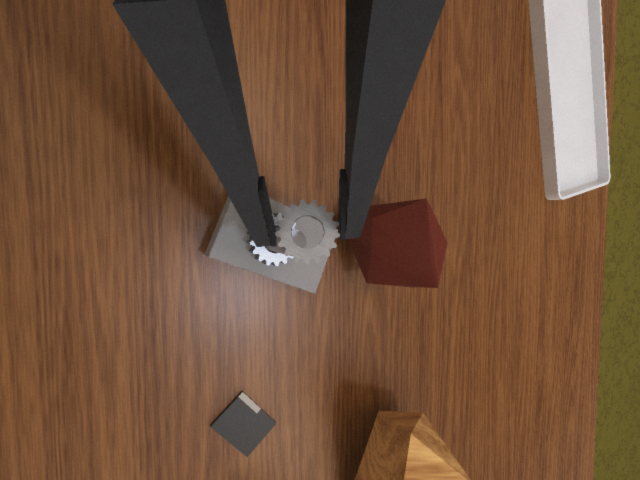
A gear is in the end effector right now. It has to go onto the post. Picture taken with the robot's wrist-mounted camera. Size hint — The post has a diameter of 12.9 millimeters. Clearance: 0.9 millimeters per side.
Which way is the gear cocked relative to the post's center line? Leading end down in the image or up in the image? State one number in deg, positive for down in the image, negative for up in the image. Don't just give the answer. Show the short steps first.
Leading end at [307, 232]
10 mm back along its center line: [307, 231]
If it were straight, that would be at [317, 233]
The difference has a component of 0.5 px up in the image
At about 2.31 px/mm, that's 0.5 / 2.31 = 0.2 mm
Its rear end leans asin(0.2 / 10) = 1° that way, so its leading end points down in the image
Answer: +1

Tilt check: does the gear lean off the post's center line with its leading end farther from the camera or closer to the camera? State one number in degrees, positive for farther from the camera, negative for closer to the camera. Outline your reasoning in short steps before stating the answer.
Leading end at [307, 232]
10 mm back along its center line: [307, 231]
If it were straight, that would be at [317, 233]
The difference has a component of 9.2 px closer to the camera
At about 2.06 px/mm, that's 9.2 / 2.06 = 4.5 mm
Its rear end leans asin(4.5 / 10) = 27° that way, so its leading end points farther from the camera
Answer: +27

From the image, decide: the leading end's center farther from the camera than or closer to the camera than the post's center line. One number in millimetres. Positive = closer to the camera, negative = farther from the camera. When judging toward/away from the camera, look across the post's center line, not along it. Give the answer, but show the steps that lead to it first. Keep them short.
Leading end at [307, 232], post at [293, 242]
Gap along the axis ≈ 6.5 mm
Pushed straight on, it lands at [301, 231]
Its miss has a component of 6.0 px farther from the camera
Scale that way ≈ 1.92 px/mm
Offset = 6.0 / 1.92 = 3.1 mm
Answer: -3.1

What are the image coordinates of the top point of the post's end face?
[295, 229]

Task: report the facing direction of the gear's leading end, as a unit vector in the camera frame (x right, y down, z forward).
[-0.02, 0.03, 1.00]

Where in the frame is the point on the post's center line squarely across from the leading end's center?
[299, 243]
